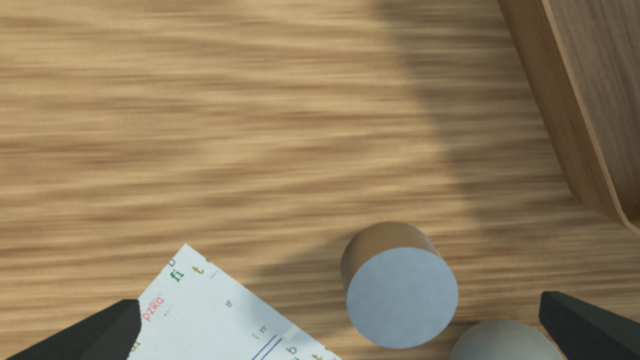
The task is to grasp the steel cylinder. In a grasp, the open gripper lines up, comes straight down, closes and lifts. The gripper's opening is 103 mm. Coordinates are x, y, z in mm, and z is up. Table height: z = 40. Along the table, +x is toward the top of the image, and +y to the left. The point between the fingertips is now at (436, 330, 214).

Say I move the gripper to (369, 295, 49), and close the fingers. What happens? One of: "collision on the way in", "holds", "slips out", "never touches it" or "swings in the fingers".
holds

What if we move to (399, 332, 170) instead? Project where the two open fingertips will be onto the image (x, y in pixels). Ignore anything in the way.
(187, 336) and (461, 330)

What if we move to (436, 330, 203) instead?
(155, 292) and (519, 285)

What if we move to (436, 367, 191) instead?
(42, 273) and (382, 267)
